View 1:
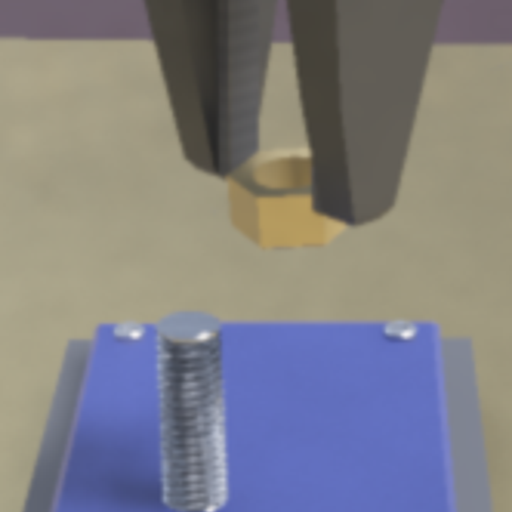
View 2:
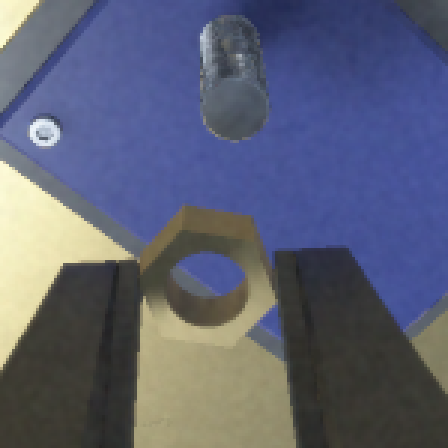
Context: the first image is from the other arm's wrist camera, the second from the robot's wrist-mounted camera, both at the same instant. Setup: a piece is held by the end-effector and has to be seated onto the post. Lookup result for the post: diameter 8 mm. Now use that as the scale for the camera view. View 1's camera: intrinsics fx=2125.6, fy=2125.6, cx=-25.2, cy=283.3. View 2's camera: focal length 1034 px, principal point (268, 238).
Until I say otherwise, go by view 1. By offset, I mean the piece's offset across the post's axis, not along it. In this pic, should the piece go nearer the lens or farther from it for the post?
Nearer
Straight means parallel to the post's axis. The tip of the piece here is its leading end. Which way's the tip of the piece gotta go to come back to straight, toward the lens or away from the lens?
Toward
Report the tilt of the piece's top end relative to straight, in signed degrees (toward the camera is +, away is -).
+4°
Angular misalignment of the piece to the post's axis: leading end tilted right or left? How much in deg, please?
right, 2 degrees
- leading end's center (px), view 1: (293, 223)
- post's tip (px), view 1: (188, 324)
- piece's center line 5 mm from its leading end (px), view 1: (291, 186)
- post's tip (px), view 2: (235, 110)
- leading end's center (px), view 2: (208, 261)
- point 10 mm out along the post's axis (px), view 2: (238, 147)
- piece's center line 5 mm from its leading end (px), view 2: (207, 282)
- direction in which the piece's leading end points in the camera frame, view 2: [-0.03, -0.42, 0.91]
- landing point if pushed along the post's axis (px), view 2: (208, 219)
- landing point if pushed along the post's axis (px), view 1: (295, 299)
